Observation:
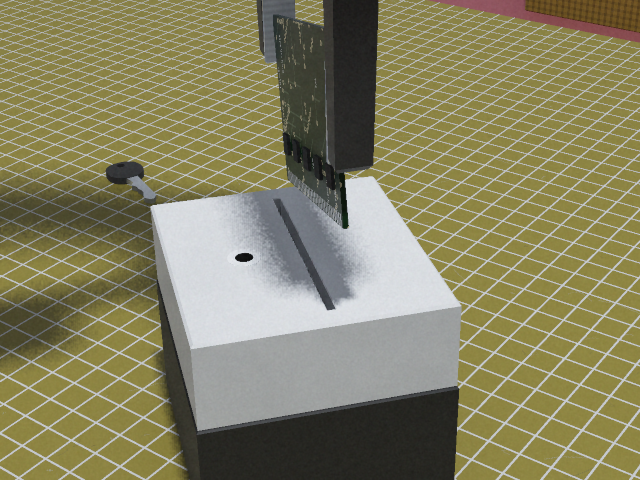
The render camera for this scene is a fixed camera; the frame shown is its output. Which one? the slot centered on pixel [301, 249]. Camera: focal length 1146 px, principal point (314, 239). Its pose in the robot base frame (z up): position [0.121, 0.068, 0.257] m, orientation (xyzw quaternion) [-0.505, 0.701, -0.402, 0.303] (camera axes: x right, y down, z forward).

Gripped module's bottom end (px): (315, 202)
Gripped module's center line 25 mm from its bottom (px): (308, 119)
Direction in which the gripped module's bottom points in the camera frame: [0.08, 0.96, 0.26]
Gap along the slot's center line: 21 mm
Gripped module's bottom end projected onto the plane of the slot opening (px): (316, 261)
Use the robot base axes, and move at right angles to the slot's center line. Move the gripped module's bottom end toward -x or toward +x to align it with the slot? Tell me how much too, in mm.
9 mm +x
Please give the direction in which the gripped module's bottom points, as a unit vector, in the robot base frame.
[-0.26, 0.01, -0.97]
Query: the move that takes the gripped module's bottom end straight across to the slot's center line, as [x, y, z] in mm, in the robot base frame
[8.8, 2.0, 0.0]
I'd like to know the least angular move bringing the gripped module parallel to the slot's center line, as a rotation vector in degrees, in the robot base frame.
[-1, -15, 0]
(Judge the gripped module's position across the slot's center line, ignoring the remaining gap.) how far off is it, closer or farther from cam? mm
closer, 8 mm
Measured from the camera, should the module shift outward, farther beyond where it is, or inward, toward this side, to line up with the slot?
Outward
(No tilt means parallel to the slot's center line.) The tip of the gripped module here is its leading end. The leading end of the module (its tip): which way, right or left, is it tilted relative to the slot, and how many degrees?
Right, 4°
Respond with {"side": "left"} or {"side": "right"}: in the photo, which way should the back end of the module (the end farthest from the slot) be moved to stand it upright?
{"side": "right"}
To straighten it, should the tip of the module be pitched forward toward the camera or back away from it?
The tip should be pitched back away from the camera.
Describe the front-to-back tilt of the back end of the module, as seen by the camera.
Leaning away from the camera
